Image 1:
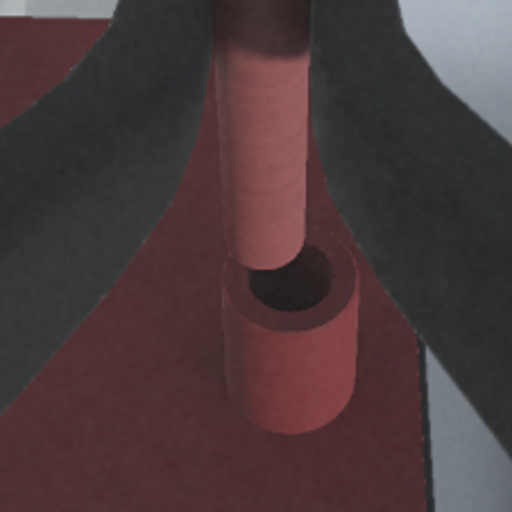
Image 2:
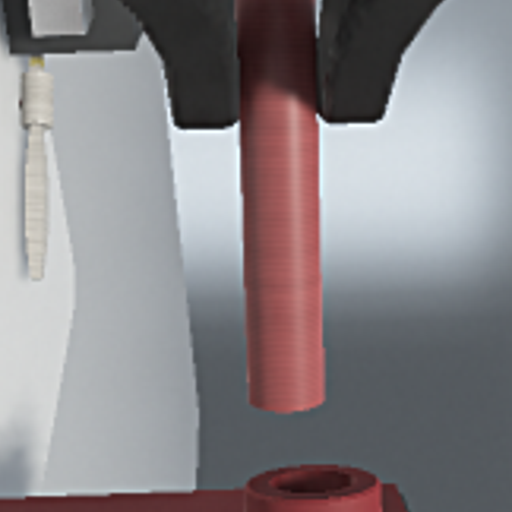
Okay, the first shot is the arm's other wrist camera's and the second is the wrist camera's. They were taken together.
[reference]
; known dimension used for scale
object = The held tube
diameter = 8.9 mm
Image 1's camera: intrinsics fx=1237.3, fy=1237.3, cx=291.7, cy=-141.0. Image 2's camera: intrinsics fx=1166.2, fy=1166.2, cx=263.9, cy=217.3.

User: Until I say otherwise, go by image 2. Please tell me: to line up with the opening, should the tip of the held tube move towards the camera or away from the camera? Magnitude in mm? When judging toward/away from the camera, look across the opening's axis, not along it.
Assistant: 2.8 mm away

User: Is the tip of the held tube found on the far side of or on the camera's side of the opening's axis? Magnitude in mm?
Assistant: 2.8 mm to the camera's side

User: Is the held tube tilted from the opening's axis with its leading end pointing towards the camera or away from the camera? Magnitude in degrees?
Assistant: 8° away

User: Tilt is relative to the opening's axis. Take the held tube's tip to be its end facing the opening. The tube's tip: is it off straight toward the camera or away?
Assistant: Away, by 8°.
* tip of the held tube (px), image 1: (264,233)
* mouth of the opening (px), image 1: (290,275)
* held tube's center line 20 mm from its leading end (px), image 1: (262,123)
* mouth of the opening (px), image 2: (312,481)
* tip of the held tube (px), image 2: (286,398)
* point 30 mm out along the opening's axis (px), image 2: (302,230)
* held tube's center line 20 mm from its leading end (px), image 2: (281,230)
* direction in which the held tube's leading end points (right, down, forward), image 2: [0.03, 0.98, 0.18]
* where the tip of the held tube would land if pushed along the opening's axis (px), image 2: (289,488)
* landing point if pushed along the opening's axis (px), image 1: (265,294)
